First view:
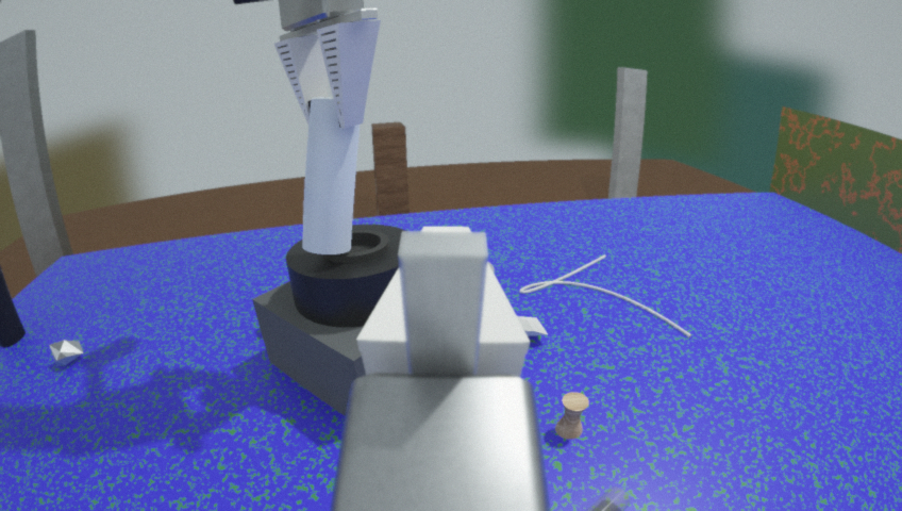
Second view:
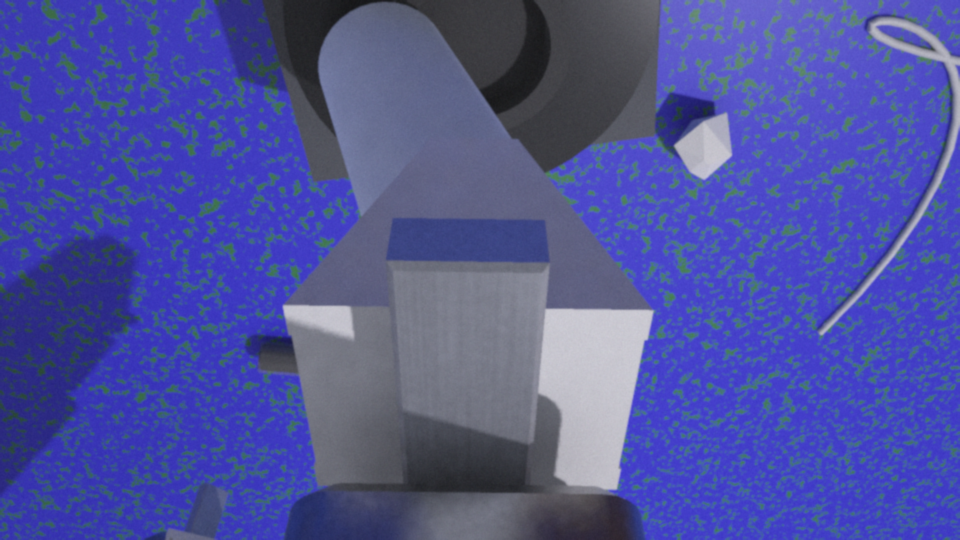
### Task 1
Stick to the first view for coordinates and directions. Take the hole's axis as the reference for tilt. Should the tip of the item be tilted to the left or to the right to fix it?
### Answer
The tip should be tilted to the right.
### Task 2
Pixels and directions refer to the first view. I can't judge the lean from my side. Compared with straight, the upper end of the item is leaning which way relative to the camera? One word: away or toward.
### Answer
away
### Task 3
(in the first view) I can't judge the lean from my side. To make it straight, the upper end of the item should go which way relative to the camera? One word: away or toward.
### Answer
toward
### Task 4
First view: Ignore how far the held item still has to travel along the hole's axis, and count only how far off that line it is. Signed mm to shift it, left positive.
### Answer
-21 mm
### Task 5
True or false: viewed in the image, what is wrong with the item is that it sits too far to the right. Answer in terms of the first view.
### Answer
False
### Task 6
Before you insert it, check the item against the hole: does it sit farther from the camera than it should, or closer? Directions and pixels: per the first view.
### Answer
Closer
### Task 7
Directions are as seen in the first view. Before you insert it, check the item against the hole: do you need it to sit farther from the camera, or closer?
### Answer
Farther
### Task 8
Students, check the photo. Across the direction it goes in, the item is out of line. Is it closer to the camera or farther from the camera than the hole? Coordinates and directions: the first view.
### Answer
Closer
